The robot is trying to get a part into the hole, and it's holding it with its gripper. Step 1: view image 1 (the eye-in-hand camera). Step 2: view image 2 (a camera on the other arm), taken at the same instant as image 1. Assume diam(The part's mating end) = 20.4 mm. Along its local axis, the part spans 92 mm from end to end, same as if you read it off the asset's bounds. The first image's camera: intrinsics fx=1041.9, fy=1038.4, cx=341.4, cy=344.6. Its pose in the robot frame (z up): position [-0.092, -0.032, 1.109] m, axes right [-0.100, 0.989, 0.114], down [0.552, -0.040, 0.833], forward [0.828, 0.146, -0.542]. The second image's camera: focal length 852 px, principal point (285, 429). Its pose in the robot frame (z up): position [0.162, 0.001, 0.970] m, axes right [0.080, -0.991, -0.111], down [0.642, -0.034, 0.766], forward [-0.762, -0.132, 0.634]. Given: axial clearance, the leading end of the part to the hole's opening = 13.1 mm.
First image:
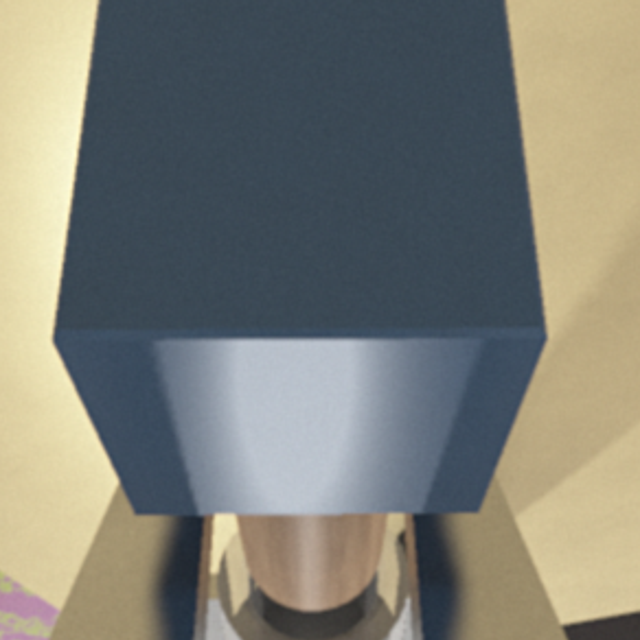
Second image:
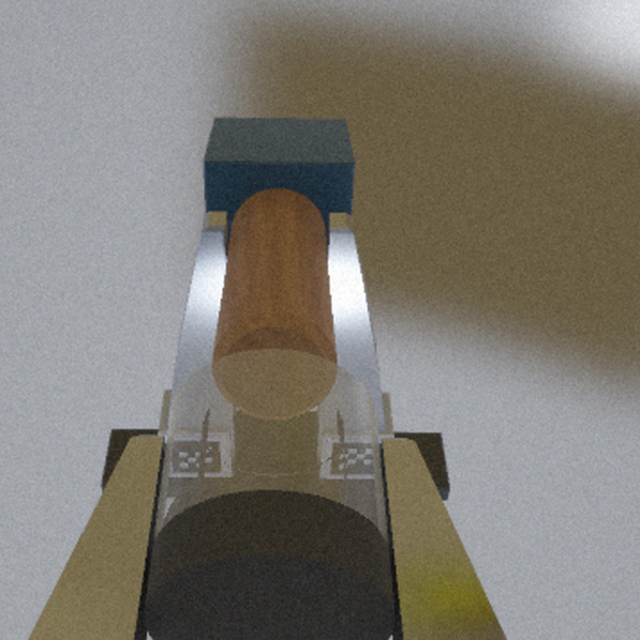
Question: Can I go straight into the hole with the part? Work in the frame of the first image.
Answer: No. Swing the part's rear end 13 deg away from the viewer, pivoting on its tip. Shift the part 2.0 mm away from the viewer. Then slide it straight in.
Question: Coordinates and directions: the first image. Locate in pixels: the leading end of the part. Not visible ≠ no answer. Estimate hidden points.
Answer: (312, 544)
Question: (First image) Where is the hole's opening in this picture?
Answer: (313, 576)
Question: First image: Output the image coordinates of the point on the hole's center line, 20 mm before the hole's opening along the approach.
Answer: (312, 508)
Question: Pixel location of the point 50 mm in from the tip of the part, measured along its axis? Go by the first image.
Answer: (308, 399)
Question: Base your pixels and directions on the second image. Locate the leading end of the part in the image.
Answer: (274, 373)
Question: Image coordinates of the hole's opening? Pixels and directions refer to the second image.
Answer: (273, 424)
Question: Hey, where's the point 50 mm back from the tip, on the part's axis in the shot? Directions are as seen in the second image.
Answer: (277, 249)
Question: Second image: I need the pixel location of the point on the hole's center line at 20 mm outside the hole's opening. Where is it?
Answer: (275, 335)
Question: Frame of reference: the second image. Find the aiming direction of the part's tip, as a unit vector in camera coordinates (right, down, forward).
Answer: [0.00, 0.57, -0.82]
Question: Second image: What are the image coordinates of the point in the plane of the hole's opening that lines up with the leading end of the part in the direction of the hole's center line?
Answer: (273, 434)
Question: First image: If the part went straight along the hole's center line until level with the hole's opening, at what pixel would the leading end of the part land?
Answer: (313, 587)
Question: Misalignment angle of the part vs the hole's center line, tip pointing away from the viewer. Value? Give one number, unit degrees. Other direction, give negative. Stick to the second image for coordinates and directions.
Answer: -13
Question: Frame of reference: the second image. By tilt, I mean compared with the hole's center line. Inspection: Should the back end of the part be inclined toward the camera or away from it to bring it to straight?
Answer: The back end should be inclined 13° toward the camera.
